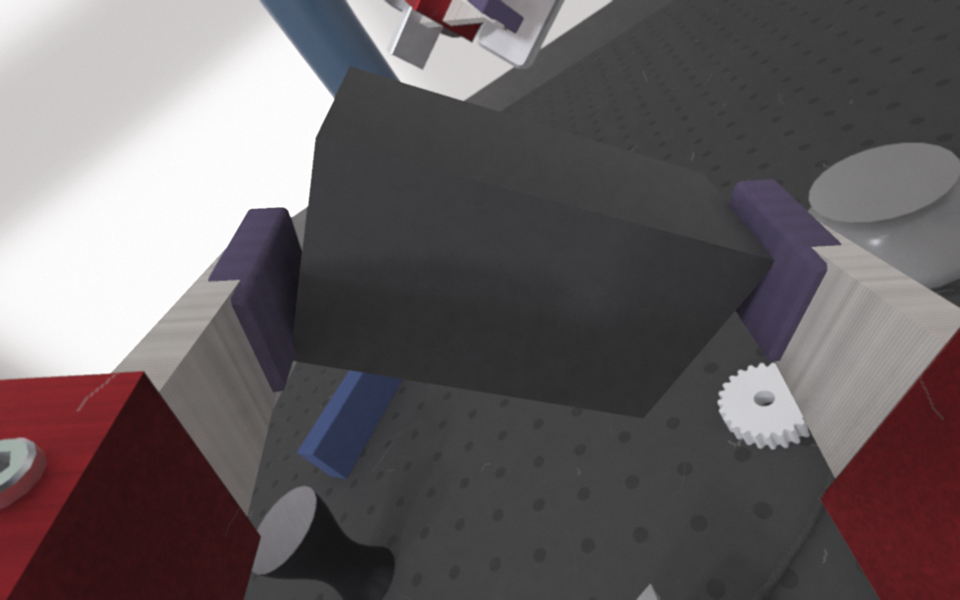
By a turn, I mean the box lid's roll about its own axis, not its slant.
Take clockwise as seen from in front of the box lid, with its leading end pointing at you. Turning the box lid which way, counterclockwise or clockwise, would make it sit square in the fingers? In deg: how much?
Clockwise, 19.6°

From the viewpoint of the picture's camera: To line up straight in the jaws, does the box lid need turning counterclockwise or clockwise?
Counterclockwise

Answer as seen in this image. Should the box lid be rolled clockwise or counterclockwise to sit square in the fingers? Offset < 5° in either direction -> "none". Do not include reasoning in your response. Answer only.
Counterclockwise
